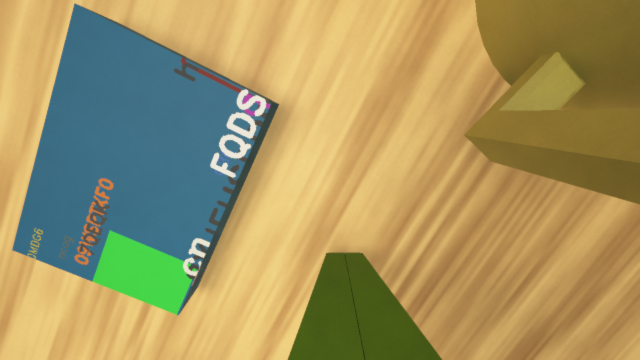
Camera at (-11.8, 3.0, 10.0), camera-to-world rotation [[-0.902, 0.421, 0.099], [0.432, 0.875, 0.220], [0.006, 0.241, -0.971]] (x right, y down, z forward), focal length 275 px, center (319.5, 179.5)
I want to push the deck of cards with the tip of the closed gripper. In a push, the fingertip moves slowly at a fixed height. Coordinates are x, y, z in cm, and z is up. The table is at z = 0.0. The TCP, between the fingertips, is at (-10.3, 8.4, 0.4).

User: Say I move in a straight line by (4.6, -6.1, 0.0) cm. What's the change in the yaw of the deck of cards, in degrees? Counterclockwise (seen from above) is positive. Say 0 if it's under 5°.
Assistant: 0
